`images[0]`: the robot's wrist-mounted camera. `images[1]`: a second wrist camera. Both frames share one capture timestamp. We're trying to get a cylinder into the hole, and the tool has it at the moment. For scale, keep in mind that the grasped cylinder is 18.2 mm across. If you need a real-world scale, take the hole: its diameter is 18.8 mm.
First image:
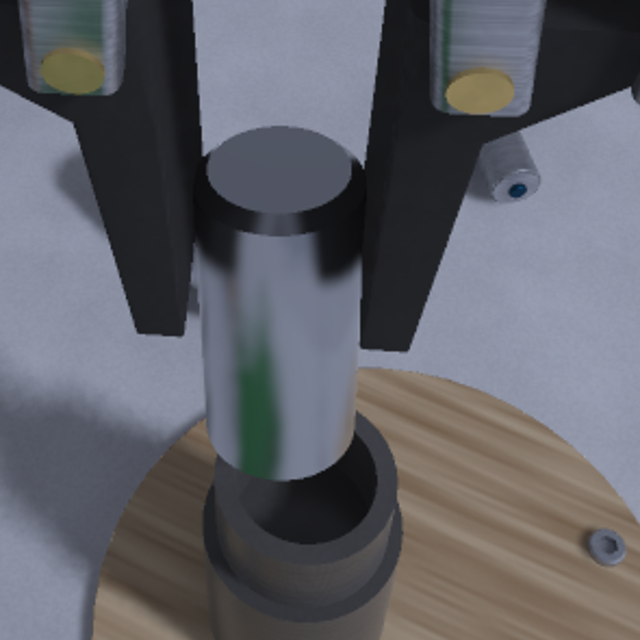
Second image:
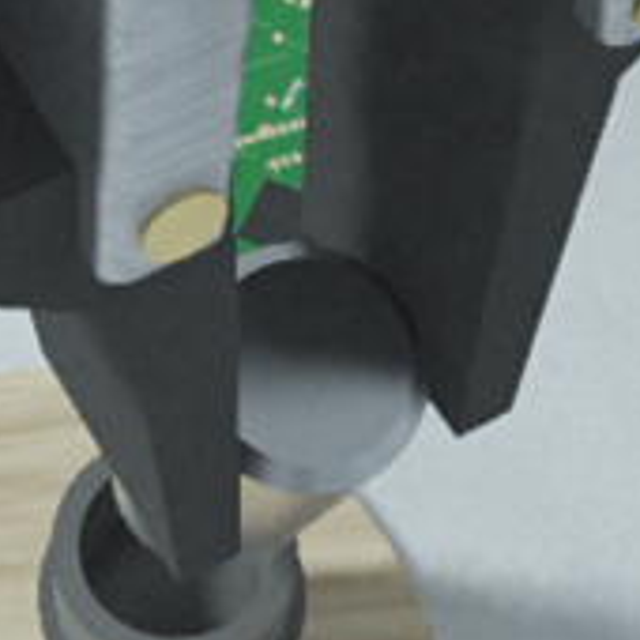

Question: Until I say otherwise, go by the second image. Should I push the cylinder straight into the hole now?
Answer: Not yet. Swing the cylinder's tail end 9° to the left and 10° further from the camera, pivoting on its tip. Shift the cylinder 2.8 mm to the left and 2.3 mm nearer to the camera. Then guide it straight in.
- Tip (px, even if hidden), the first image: [280, 429]
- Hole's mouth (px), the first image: [305, 475]
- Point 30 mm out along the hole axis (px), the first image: [314, 356]
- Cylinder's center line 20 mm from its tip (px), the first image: [279, 312]
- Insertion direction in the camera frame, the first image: [0.04, 0.64, 0.77]
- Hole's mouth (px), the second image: [174, 544]
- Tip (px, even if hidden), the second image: [209, 474]
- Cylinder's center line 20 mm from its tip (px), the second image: [251, 426]
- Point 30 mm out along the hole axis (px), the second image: [180, 420]
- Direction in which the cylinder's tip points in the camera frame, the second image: [-0.14, 0.31, 0.94]
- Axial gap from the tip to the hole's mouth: 13.0 mm
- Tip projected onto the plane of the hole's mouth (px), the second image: [204, 524]
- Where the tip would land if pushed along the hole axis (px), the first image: [278, 476]
